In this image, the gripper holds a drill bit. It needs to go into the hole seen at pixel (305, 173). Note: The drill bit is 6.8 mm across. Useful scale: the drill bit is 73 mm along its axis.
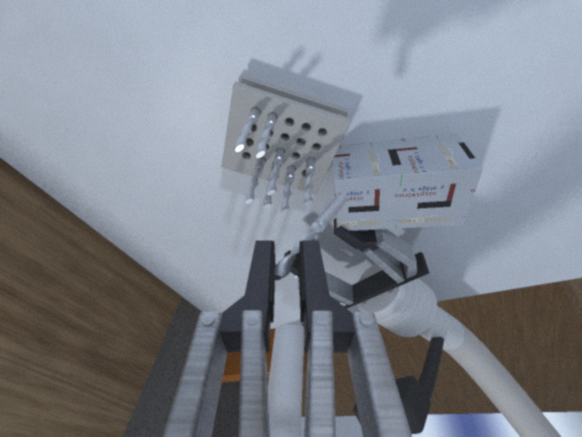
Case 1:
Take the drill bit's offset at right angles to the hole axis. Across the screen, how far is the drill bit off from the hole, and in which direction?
26 mm to the right
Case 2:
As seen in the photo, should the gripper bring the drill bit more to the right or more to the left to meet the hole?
It should bring it more to the left.
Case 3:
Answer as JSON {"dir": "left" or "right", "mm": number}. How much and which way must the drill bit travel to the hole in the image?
{"dir": "left", "mm": 26}
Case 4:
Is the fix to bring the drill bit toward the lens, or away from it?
Away from the lens, 31 mm.
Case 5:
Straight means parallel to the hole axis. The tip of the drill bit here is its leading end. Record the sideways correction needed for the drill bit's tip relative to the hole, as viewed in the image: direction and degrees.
Left, 25.3°
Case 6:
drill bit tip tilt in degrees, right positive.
25.3
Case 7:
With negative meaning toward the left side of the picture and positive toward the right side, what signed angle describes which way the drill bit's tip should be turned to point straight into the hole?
-25.3°
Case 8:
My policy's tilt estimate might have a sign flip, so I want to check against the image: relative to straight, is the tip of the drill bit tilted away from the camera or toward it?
The tip is tilted away from the camera.
